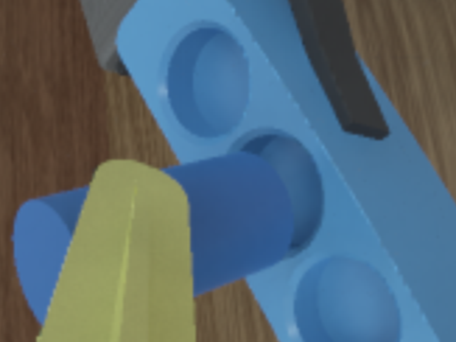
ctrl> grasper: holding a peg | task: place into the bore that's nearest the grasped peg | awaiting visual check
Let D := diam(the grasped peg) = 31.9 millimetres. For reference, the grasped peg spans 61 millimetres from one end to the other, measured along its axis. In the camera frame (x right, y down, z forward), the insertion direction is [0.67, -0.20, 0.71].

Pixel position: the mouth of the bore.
(268, 194)

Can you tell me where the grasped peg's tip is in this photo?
(248, 211)

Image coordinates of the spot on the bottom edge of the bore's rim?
(280, 252)

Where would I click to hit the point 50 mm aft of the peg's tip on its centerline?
(89, 259)

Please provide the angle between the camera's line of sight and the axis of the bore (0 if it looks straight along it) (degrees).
37.9 degrees

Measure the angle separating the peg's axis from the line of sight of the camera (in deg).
46.8 degrees

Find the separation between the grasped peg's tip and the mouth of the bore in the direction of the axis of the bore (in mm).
7.5 mm

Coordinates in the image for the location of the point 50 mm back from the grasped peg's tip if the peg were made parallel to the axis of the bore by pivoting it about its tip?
(102, 244)

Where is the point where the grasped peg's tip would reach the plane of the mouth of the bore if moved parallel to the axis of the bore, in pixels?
(265, 207)

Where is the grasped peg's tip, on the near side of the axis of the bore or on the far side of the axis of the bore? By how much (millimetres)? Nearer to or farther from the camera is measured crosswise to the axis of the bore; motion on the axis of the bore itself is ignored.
Far side, 2.0 mm

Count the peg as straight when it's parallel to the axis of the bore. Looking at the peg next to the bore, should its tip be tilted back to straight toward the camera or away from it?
Its tip should be tilted back away from the camera.

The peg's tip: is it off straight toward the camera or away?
Toward, by 6.9°.

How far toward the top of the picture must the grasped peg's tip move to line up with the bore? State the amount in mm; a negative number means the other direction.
3.2

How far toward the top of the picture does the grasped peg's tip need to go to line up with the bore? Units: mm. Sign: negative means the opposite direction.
3.2

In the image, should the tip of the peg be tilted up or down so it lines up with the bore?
down
